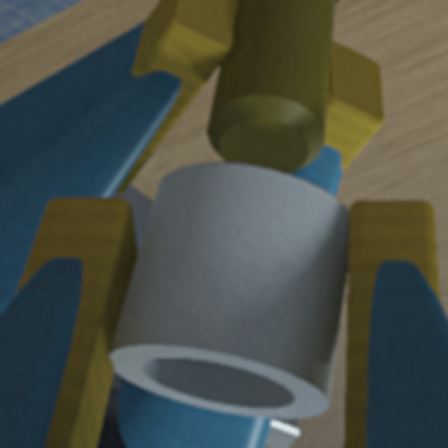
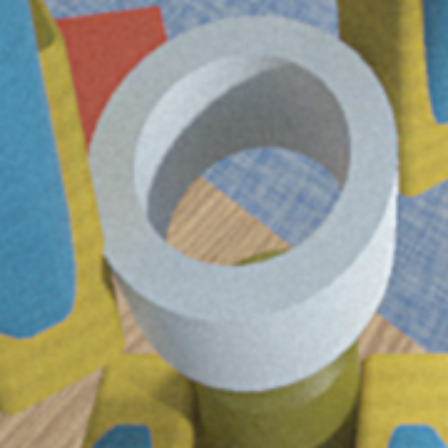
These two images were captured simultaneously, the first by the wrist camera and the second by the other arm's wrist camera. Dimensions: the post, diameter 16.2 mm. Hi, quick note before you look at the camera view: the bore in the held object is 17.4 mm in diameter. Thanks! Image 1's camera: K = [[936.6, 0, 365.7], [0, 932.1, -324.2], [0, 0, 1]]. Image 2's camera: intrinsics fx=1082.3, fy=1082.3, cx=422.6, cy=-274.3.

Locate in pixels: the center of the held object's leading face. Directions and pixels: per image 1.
(256,205)

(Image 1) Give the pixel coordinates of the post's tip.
(263,148)

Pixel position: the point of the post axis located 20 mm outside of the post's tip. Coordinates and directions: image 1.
(241,303)

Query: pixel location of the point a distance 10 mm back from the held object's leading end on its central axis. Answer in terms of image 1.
(236,296)

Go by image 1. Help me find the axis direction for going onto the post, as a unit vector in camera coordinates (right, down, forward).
[0.03, -0.45, 0.89]

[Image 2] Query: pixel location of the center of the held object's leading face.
(260,239)

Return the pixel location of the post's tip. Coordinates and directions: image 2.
(272,313)

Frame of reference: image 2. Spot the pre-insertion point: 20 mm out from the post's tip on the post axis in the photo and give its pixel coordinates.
(256,176)

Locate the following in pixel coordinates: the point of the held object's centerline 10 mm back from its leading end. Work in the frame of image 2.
(252,195)

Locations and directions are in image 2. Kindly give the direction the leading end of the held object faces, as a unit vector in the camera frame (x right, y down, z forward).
[-0.03, 0.71, 0.70]

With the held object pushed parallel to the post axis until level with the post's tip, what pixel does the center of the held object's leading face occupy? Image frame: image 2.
(267,298)

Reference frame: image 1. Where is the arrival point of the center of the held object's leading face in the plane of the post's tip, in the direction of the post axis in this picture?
(265,140)

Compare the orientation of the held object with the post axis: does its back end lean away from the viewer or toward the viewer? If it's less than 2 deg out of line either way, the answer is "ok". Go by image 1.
away

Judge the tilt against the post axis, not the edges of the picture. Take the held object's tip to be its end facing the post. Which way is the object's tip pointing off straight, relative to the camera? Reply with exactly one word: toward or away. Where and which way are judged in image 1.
toward

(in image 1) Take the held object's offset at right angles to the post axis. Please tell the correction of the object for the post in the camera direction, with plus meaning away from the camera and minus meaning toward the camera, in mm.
+1.7 mm

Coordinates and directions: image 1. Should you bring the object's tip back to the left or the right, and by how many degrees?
The left, 4°

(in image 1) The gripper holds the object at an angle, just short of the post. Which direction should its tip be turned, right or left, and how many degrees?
Left, 4 degrees

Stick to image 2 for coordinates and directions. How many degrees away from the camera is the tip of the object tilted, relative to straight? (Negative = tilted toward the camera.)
15°

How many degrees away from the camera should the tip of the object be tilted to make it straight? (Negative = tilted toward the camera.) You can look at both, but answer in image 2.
-15°
